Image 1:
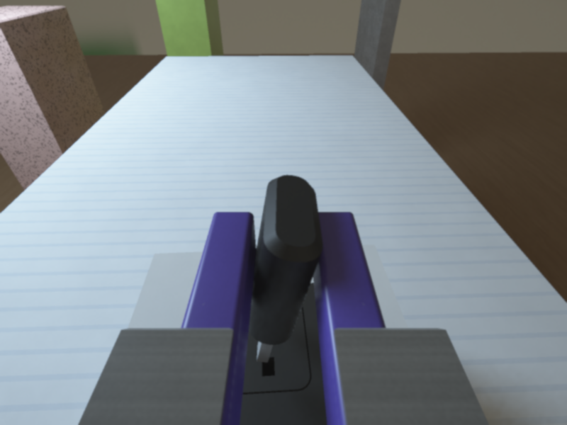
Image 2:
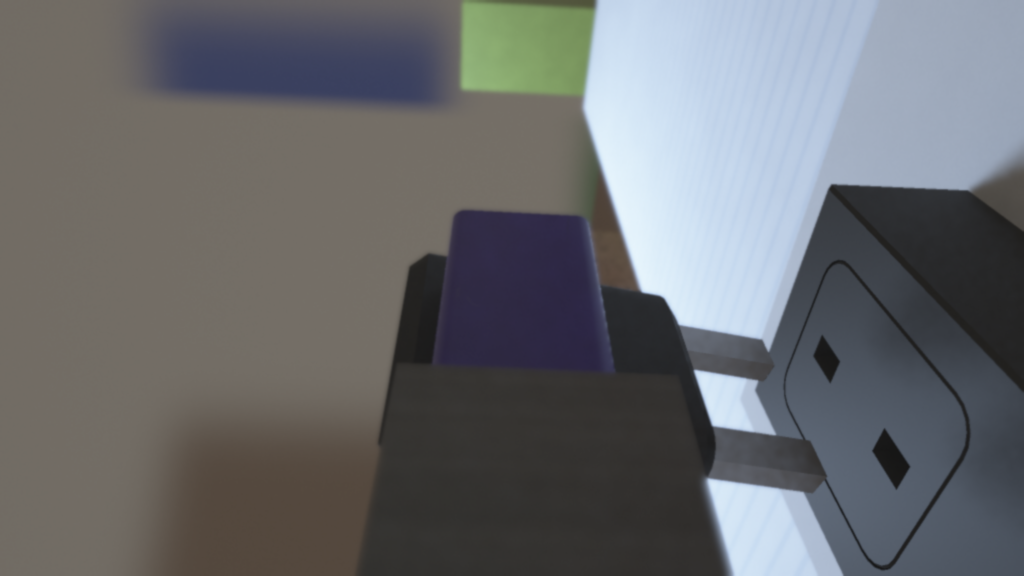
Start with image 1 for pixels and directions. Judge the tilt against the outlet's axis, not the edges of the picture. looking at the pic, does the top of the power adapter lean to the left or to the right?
right
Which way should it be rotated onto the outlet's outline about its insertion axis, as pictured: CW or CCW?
CCW
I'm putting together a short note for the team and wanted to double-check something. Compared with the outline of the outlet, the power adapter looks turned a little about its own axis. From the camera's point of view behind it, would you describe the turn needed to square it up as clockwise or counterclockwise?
Counterclockwise
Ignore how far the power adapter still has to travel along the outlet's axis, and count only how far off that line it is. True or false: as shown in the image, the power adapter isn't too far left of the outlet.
False
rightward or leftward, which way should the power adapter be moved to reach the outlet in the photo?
rightward
